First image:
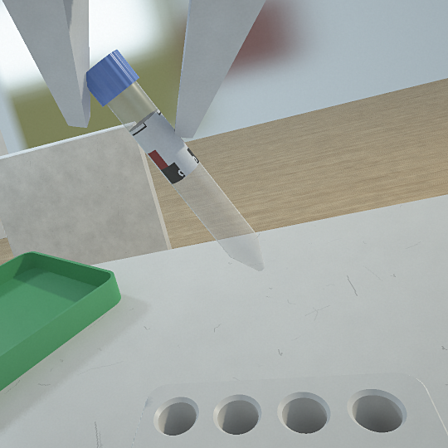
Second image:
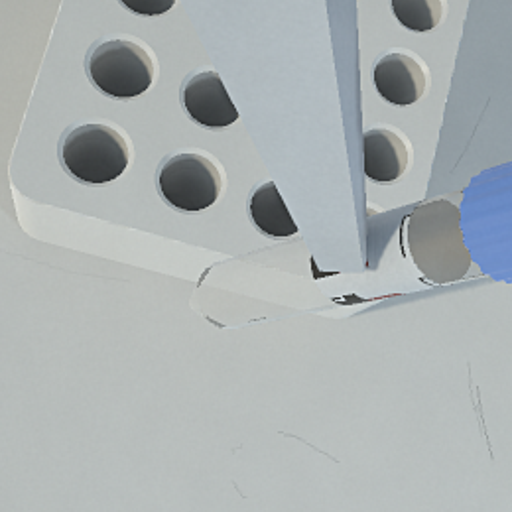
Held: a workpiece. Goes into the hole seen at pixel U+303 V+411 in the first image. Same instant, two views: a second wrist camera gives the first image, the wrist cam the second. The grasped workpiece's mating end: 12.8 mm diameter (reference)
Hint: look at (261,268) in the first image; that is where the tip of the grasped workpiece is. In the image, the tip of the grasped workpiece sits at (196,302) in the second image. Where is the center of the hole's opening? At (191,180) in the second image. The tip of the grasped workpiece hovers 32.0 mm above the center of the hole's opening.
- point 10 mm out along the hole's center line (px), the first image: (296,383)
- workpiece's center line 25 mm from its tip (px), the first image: (220,217)
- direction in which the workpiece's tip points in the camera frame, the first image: [0.62, 0.77, 0.15]
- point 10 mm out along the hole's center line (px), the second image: (196,169)
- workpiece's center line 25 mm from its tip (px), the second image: (269,284)
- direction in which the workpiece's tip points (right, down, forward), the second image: [-0.72, 0.13, 0.68]
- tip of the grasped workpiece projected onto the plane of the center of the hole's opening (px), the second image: (179,321)
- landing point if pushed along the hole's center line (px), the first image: (279,344)

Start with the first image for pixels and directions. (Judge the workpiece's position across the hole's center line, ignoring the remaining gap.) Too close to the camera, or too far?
Too far.

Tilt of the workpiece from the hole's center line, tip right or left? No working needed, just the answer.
right

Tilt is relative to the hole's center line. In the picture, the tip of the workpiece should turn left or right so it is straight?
left

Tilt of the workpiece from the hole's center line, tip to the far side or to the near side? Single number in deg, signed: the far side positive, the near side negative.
4

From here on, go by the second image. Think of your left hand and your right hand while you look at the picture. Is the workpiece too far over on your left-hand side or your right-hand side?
It's too far over on the left-hand side.
